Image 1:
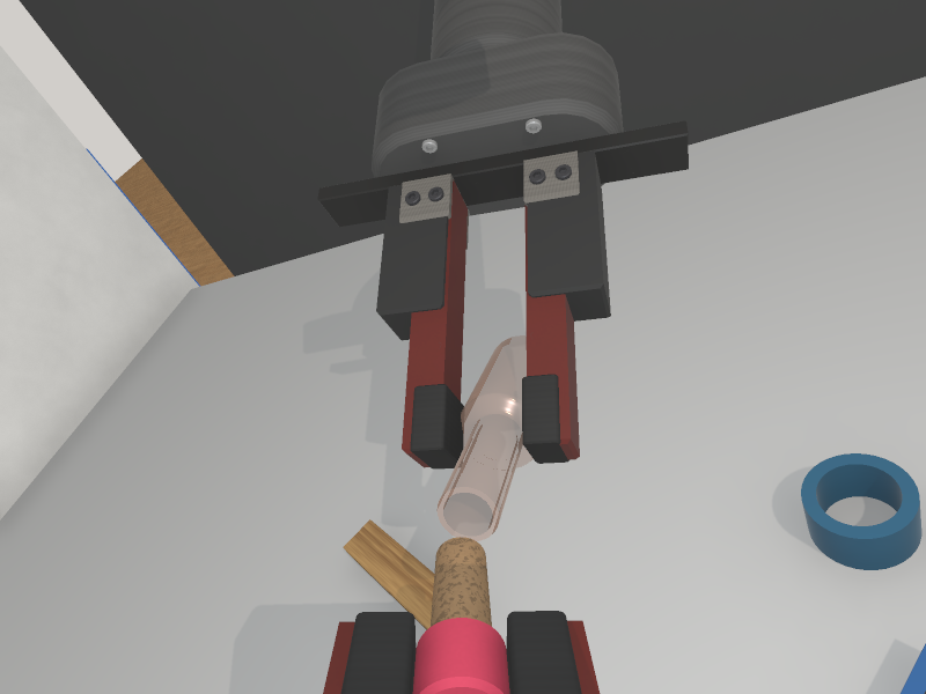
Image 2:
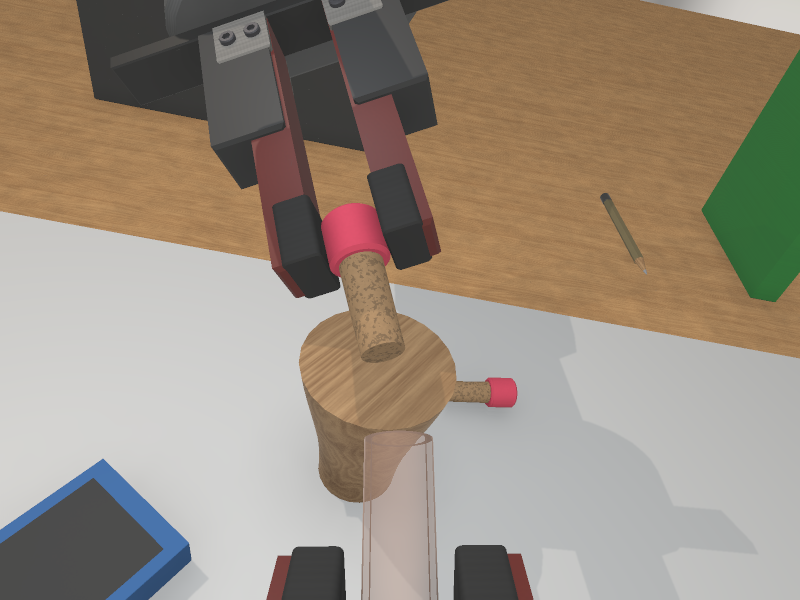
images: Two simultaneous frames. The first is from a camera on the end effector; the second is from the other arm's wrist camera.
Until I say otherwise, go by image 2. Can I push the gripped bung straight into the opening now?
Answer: No. Tilt the gripped bung's back end 13 deg right and 2 deg closer to the camera, pivoting on its tip. Move the gripped bung 3 mm right and 2 mm farther from the camera. Then guide it straight in.
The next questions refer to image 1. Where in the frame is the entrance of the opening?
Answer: x=467, y=514
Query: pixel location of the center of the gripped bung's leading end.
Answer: x=460, y=558
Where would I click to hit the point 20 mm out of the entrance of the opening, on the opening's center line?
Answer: x=446, y=569
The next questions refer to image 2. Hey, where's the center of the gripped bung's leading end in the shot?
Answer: x=383, y=352
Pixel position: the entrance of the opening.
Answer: x=398, y=439
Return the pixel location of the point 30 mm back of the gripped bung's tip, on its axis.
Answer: x=356, y=247
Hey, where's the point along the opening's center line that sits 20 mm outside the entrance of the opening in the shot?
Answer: x=398, y=353
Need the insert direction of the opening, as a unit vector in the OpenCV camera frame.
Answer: [0.01, 0.89, -0.45]
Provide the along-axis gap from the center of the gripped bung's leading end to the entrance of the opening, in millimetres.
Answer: 19 mm
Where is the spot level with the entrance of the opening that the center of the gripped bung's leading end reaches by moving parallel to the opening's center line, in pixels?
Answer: x=382, y=436
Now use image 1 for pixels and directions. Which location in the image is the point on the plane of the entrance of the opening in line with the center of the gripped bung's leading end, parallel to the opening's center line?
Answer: x=479, y=505
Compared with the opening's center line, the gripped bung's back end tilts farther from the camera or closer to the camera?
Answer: Closer
